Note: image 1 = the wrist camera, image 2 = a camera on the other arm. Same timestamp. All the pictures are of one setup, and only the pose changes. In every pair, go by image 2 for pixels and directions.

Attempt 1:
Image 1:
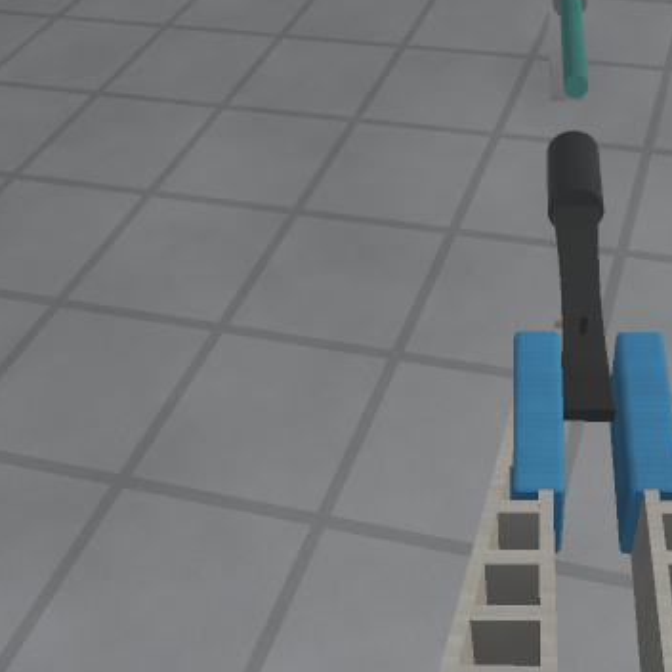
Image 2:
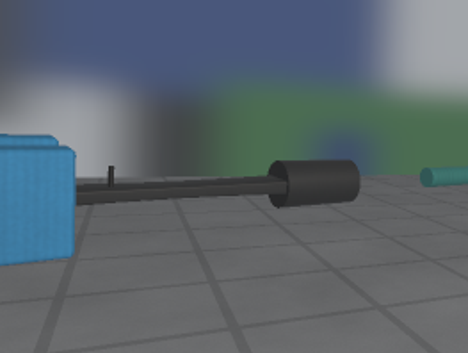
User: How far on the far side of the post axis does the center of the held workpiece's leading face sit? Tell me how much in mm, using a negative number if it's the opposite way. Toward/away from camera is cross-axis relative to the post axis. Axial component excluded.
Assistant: 1.8
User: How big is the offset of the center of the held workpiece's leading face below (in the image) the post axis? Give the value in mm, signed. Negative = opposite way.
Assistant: -0.3
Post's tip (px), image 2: (426, 177)

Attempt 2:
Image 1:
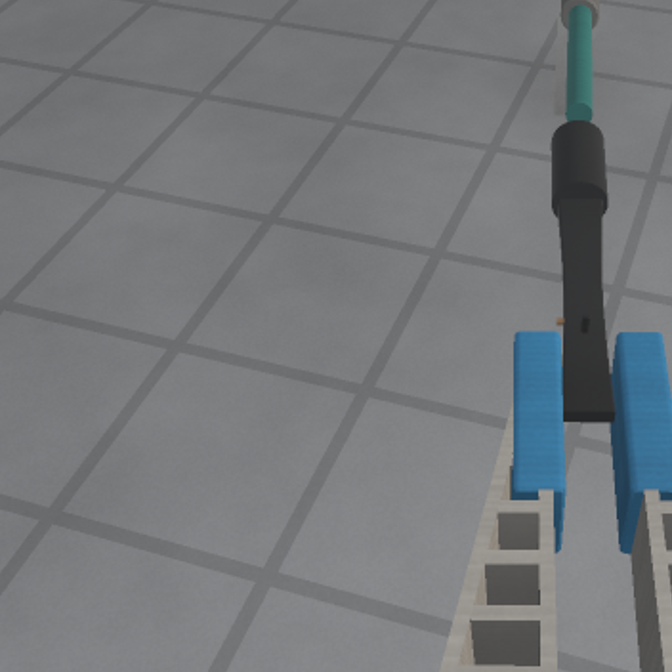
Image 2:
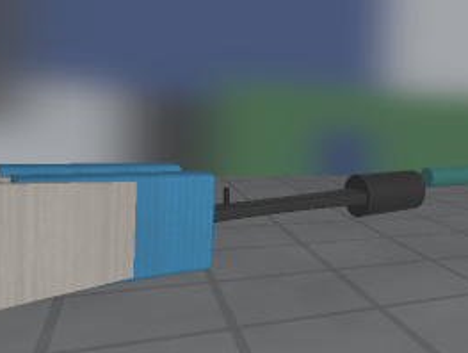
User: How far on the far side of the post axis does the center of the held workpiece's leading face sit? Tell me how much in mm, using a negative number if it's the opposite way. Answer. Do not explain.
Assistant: 0.7
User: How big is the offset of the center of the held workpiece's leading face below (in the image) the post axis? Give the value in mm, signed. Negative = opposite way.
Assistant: 3.4
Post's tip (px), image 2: (426, 177)

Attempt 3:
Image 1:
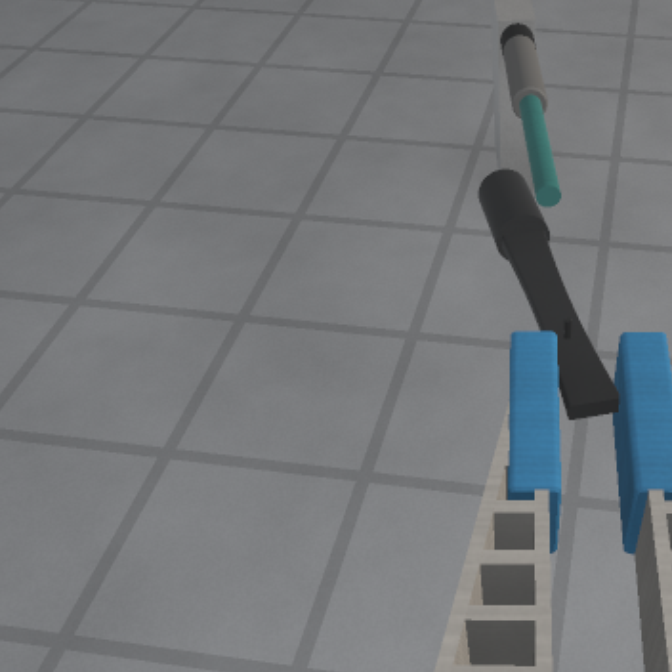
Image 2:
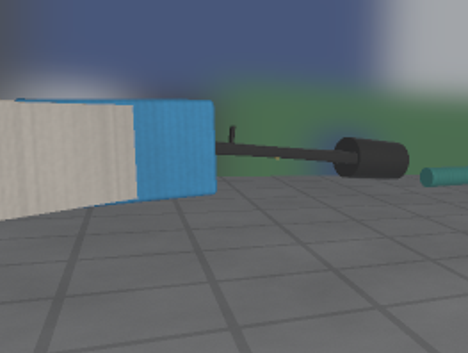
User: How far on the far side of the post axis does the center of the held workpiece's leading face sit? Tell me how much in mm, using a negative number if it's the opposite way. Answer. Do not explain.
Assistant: 11.0
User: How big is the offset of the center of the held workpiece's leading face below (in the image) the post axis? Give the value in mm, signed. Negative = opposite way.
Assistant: -5.8
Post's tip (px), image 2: (426, 177)

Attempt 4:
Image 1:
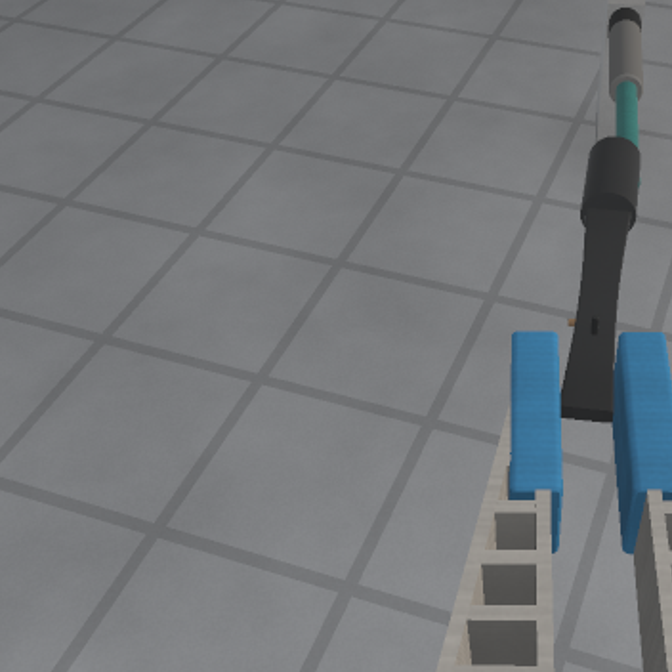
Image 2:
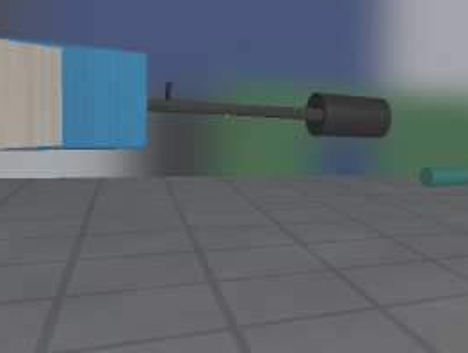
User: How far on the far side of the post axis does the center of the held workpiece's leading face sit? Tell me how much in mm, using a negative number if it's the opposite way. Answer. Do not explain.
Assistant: 3.7
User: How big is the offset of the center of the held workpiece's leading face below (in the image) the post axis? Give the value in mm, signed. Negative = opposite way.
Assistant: -18.6
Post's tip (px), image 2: (426, 177)

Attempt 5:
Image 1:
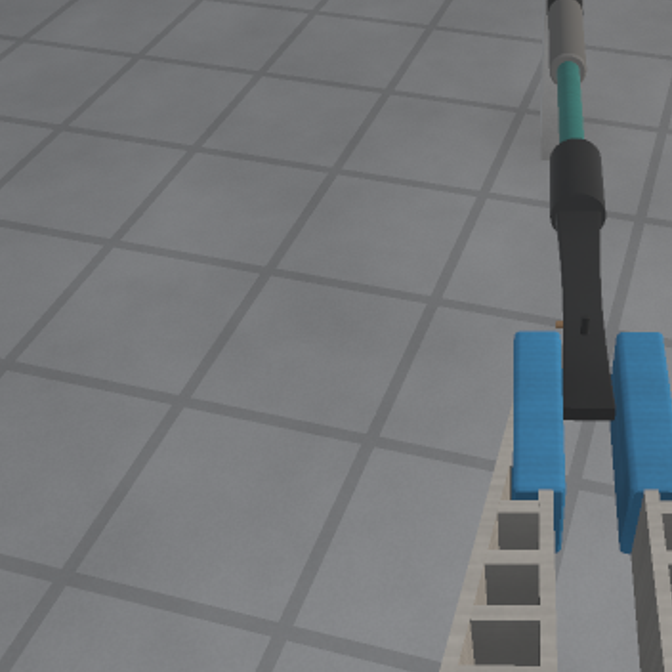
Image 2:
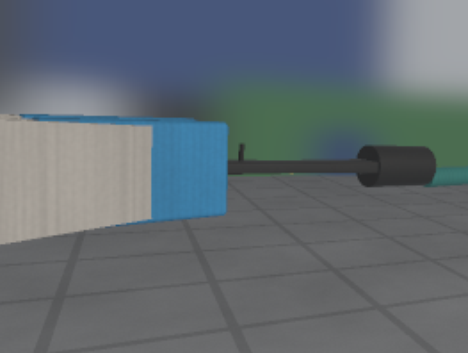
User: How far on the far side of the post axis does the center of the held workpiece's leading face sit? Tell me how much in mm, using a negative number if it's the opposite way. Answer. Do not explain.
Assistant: -0.8
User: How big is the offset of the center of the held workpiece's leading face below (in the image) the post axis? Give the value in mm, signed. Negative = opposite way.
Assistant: -3.8
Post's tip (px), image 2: (426, 177)
